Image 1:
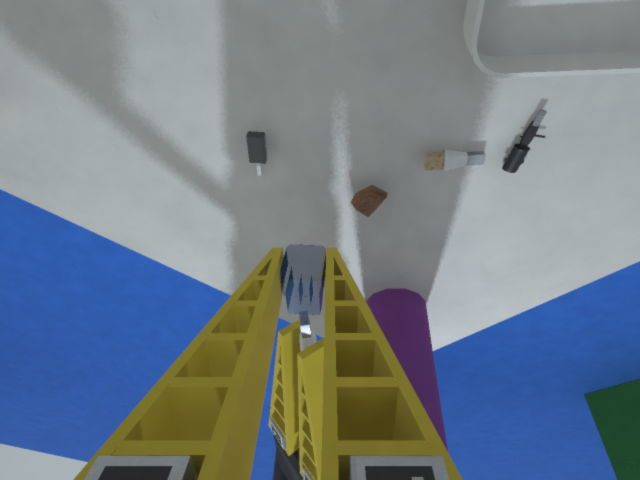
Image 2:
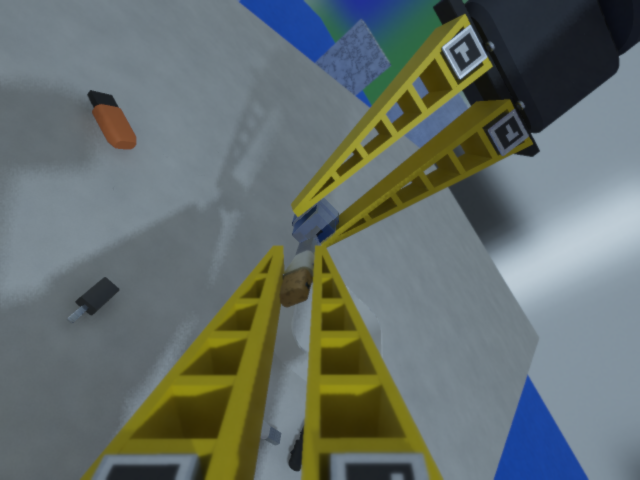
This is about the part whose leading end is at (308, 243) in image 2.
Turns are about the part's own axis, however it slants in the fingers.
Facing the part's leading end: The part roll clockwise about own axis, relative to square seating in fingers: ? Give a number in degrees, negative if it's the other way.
31
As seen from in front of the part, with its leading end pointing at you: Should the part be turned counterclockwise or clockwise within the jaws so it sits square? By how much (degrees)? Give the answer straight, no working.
counterclockwise, 31°
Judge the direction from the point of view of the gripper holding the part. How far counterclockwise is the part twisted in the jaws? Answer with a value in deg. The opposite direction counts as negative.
31
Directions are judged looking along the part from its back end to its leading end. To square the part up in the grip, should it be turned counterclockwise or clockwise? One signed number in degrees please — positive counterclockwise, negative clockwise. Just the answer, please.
-31
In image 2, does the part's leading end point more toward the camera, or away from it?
away
